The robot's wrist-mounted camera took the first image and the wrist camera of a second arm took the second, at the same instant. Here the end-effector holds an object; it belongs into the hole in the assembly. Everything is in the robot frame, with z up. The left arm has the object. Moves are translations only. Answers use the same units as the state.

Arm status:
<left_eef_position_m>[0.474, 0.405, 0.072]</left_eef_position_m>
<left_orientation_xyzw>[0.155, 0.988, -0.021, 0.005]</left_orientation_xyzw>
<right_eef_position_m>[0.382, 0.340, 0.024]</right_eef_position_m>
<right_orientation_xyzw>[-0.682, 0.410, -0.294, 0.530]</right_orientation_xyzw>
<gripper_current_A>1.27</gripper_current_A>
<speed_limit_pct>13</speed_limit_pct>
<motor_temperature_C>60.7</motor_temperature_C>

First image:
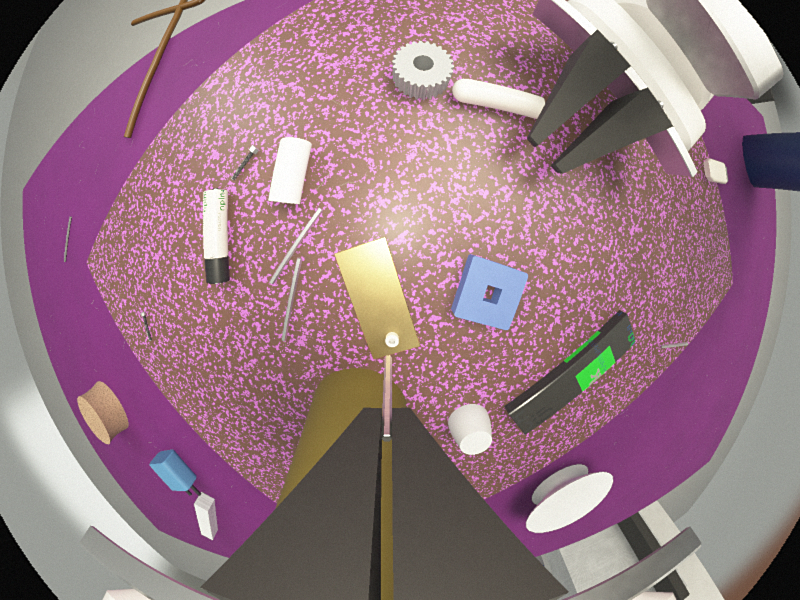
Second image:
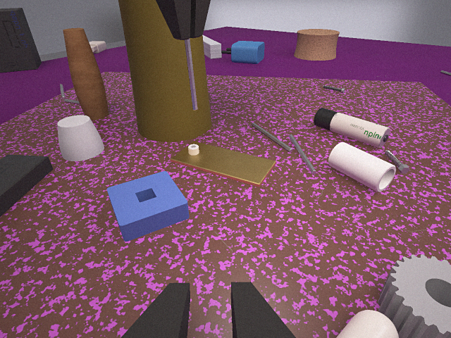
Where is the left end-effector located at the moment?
[0.474, 0.405, 0.072]
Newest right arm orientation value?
[-0.682, 0.410, -0.294, 0.530]
